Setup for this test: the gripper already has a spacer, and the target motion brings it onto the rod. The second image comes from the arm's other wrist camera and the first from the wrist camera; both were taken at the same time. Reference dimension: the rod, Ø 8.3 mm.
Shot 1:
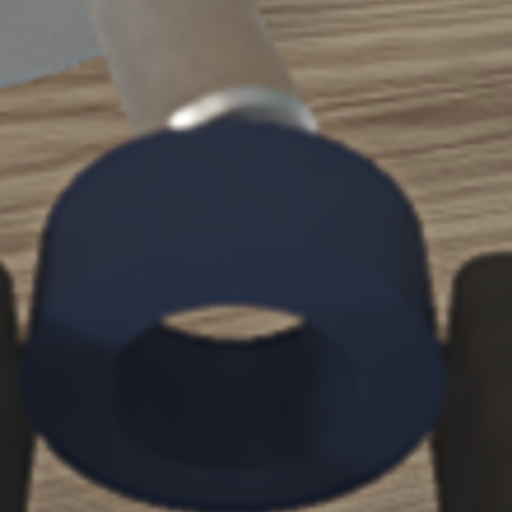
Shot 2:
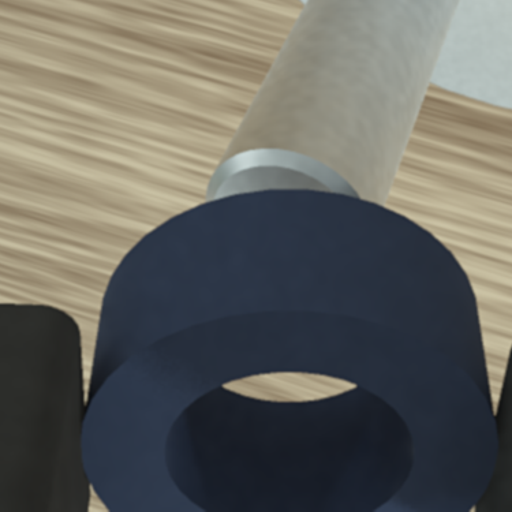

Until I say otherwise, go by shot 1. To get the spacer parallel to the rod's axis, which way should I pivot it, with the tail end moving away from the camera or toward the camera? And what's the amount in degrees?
away, 5°

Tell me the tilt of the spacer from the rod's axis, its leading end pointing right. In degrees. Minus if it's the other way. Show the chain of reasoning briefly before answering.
Leading end at (232, 261)
10 mm back along its center line: (232, 459)
If it were straight, that would be at (309, 450)
The difference has a component of 73.7 px left
At about 27.07 px/mm, that's 73.7 / 27.07 = 2.7 mm
Its tail end leans asin(2.7 / 10) = 16° that way, so its leading end points right
Answer: 16

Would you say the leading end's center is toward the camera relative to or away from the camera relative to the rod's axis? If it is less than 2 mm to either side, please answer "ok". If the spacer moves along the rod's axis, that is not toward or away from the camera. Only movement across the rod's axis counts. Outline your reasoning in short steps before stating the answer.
Shot 1: leading end at (232, 261), rod at (238, 165)
Shot 2: leading end at (289, 327), rod at (283, 225)
Let g be the gap along the axis, d the offset away from shot 1's camera, and s the offset to the right in shot 1
s ≈ -1.9 mm
In shot 1 it looks 3.6 mm out along the axis: 0.71 g + 0.71 d + 0.02 s = 3.6
In shot 2 it looks 3.9 mm out along the axis: 0.69 g - 0.61 d + 0.37 s = 3.9
Solving: g = 5.9 mm, d = -0.8 mm
Answer: ok

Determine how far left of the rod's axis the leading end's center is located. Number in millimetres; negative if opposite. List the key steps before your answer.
Leading end at (232, 261), rod at (238, 165)
Gap along the axis ≈ 6.0 mm
Pushed straight on, it lands at (196, 170)
Its miss has a component of 41.2 px left
Scale that way ≈ 21.53 px/mm
Offset = 41.2 / 21.53 = 1.9 mm
Answer: 1.9
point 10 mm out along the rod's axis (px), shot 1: (308, 323)
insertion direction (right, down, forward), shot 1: [-0.28, -0.58, 0.76]
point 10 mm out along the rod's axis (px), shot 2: (215, 378)
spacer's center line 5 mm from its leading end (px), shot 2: (289, 417)
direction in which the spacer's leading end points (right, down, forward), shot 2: [0.00, -0.61, 0.80]
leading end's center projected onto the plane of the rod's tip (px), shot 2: (325, 239)
